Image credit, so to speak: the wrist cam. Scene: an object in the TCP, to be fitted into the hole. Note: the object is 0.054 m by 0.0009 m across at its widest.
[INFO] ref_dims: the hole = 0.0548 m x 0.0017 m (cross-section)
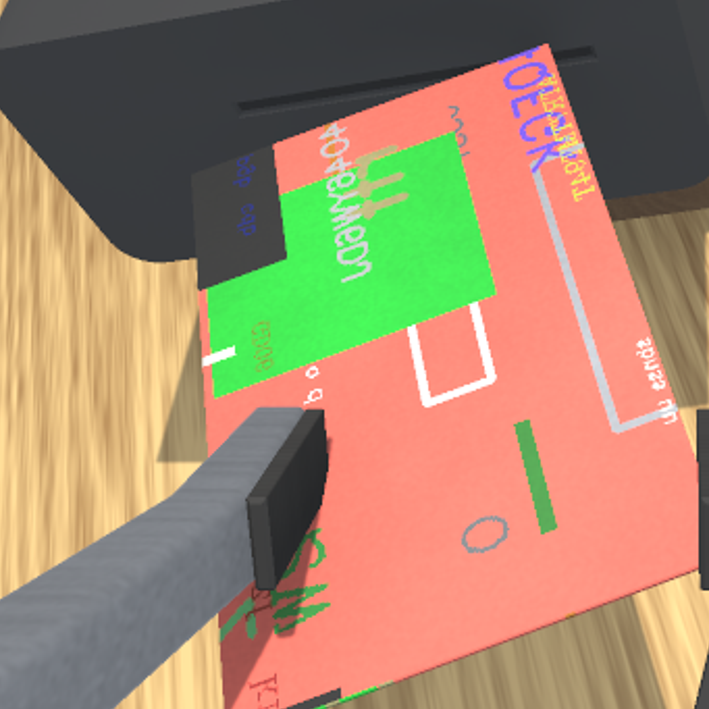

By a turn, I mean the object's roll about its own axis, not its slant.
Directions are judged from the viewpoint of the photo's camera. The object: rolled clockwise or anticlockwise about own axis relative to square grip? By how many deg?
13° anticlockwise
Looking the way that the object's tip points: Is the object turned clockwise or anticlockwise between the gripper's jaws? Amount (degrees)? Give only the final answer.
13° anticlockwise
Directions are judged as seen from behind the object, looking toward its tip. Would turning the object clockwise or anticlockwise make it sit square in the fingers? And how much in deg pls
13° clockwise
